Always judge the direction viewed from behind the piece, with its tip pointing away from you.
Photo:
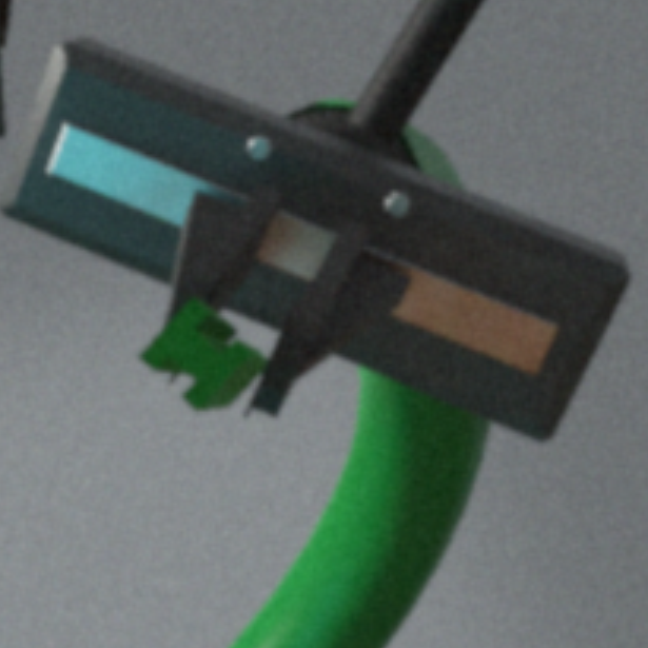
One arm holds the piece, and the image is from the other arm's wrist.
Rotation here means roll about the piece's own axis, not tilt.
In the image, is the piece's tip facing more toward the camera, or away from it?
toward

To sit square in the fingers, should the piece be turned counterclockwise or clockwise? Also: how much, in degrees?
clockwise, 20°

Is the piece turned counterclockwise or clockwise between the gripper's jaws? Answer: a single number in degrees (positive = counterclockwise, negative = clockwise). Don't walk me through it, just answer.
20
